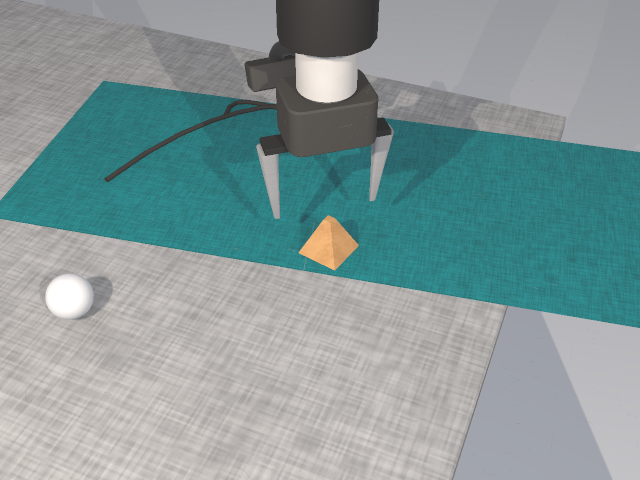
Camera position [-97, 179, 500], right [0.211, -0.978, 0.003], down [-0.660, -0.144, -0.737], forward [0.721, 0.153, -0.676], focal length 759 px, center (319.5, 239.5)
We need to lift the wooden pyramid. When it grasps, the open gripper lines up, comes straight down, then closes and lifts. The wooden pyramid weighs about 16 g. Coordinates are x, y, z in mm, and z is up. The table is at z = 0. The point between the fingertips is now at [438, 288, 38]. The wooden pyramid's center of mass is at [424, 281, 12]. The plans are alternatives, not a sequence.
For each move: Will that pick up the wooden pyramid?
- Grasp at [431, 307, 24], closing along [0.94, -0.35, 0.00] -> No
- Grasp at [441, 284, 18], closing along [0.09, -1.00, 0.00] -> No
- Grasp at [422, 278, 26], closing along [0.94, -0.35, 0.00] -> Yes
